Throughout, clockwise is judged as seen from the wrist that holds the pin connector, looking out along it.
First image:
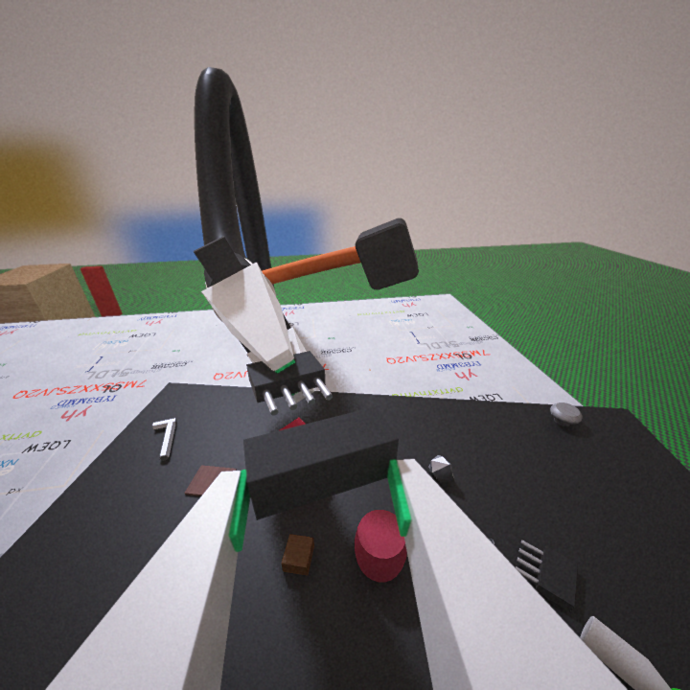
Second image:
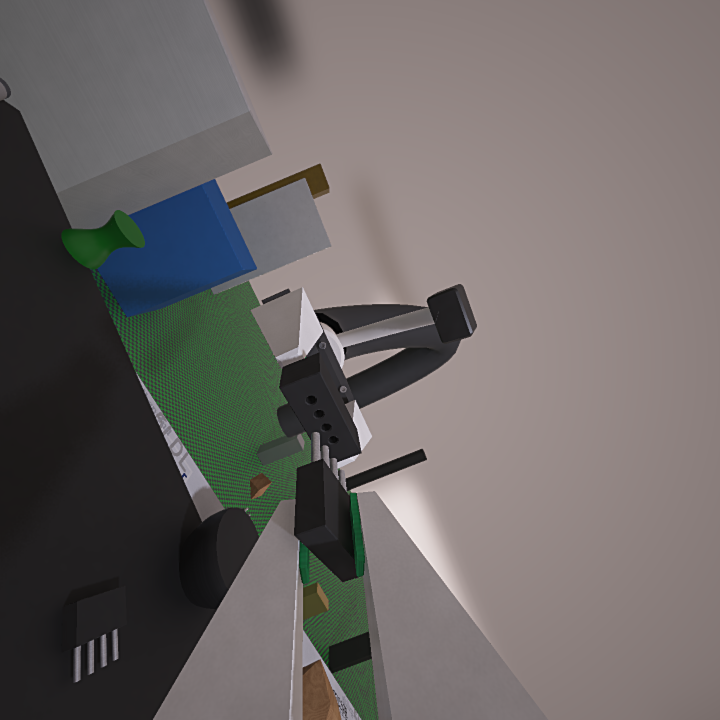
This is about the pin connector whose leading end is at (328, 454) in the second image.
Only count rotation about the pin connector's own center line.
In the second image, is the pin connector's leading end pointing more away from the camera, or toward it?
Away
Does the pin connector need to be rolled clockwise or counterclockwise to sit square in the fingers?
Clockwise
